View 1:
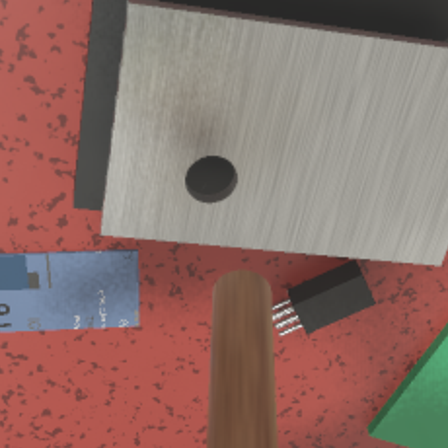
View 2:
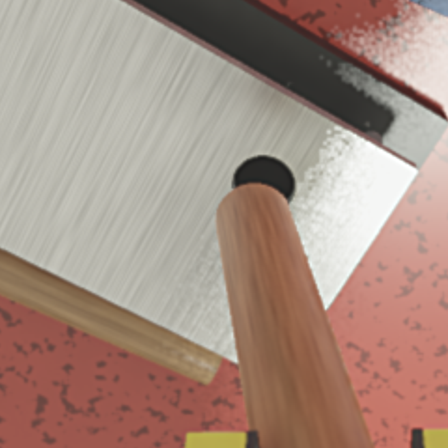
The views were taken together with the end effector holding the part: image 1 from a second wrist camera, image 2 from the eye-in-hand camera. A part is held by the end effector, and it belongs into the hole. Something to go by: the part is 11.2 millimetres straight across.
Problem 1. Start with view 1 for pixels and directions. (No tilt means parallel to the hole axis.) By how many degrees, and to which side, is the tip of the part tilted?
9° to the right
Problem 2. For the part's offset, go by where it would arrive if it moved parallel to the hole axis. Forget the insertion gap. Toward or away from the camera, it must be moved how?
Toward the camera
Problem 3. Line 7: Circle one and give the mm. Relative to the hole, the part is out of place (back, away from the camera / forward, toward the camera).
Back, away from the camera, 7.2 mm
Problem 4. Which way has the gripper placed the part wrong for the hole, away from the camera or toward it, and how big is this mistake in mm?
Away from the camera, 7.2 mm.
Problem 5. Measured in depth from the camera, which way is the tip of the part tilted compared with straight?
Toward the camera
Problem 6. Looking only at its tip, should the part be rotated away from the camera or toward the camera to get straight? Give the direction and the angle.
Away from the camera, 2°
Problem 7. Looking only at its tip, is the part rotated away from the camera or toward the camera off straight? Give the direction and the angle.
Toward the camera, 2°
